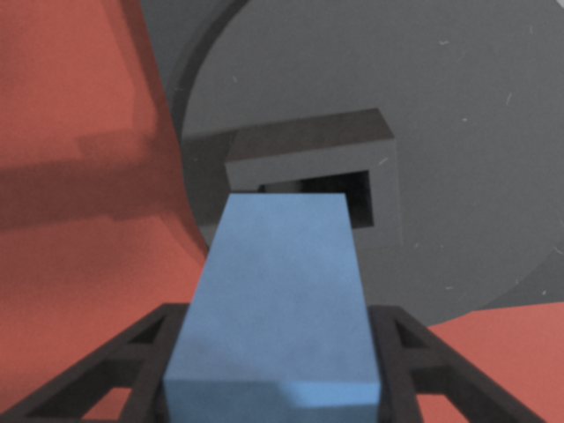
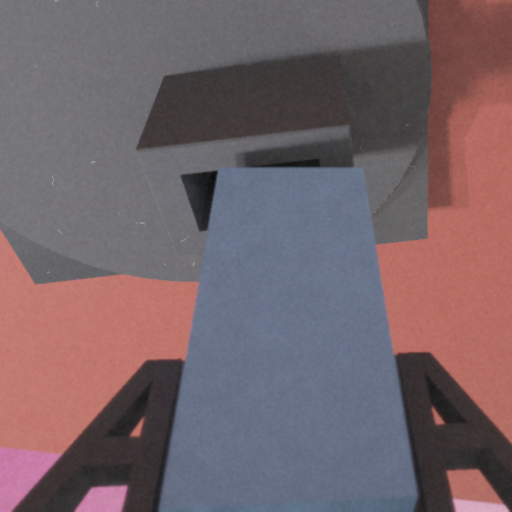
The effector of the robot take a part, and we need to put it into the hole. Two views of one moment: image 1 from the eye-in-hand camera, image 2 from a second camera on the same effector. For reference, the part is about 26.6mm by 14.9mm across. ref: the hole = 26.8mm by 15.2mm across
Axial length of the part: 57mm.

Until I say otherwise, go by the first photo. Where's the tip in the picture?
[287, 222]

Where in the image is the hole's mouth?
[316, 206]

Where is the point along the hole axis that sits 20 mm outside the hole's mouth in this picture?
[318, 247]

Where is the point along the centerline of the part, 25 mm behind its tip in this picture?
[282, 282]

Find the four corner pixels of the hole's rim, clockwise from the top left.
[256, 185], [368, 169], [374, 226], [267, 240]

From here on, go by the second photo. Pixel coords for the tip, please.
[291, 198]

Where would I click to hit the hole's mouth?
[256, 196]

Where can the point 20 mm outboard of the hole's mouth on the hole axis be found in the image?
[250, 272]

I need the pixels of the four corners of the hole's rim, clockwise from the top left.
[179, 174], [319, 158], [327, 216], [199, 231]

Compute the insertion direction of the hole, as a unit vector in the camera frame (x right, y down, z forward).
[-0.07, -0.60, 0.80]

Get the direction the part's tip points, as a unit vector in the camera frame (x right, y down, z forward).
[-0.07, -0.60, 0.80]

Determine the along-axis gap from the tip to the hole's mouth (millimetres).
3.7

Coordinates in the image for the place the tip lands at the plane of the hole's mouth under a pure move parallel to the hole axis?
[291, 186]

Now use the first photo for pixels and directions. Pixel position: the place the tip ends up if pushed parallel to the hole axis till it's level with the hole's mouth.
[287, 215]

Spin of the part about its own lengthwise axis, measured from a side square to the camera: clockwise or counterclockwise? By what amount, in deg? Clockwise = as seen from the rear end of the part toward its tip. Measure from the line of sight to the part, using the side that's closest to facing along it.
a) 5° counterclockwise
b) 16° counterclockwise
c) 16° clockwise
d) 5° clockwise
a

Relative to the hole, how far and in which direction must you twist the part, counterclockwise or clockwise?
Twist it 8° counterclockwise.

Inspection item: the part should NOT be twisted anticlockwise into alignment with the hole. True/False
False

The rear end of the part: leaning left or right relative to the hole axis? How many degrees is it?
0°

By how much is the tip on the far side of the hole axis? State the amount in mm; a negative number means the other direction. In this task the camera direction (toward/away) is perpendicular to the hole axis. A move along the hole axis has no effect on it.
2.7

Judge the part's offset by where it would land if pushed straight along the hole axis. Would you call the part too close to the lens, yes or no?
No

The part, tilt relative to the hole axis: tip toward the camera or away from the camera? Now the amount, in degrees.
0°

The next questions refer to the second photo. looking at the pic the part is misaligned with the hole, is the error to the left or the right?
to the right

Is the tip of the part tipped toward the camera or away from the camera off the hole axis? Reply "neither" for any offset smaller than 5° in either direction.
neither
